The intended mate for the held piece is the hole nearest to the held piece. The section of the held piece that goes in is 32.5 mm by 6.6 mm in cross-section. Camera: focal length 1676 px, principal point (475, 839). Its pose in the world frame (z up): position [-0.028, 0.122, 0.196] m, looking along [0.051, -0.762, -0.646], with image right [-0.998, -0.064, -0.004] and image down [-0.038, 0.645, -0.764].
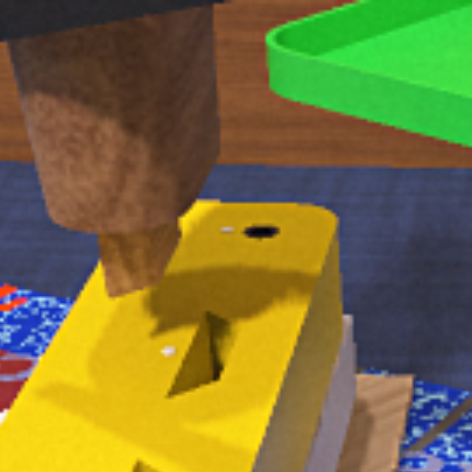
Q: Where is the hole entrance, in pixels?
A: (208, 353)
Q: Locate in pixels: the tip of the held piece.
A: (150, 261)
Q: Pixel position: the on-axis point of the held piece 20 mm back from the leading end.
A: (131, 133)
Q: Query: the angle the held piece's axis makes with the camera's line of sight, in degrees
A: 69
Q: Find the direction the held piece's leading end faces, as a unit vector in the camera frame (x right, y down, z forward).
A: [0.02, 0.76, 0.64]
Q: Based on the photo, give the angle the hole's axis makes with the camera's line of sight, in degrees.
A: 66
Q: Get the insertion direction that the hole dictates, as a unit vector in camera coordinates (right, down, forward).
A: [0.00, 0.76, 0.65]
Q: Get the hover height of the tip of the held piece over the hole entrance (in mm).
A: 10.2
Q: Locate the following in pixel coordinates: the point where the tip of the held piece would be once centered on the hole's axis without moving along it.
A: (201, 290)
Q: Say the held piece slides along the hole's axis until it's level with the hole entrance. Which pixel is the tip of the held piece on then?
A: (158, 322)
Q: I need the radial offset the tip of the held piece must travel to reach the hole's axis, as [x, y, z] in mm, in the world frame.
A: [-10.4, 11.3, 0.0]
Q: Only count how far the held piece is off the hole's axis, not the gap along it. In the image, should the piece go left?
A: No
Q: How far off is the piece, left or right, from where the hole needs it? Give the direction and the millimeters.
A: 7.4 mm left
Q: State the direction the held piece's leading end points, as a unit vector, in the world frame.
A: [-0.01, 0.00, -1.00]
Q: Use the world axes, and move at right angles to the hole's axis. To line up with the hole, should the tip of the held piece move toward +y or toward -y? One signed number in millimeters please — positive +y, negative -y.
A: 11.3
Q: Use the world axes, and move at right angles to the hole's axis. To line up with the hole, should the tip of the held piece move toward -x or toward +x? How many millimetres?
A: 10.4 mm -x
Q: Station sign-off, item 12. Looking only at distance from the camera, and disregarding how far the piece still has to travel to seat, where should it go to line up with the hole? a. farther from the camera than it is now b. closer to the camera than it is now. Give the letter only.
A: b
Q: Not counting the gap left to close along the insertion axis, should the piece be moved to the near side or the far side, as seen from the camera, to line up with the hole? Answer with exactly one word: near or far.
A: near
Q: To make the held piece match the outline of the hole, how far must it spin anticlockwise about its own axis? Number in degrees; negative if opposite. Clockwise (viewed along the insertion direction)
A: -1
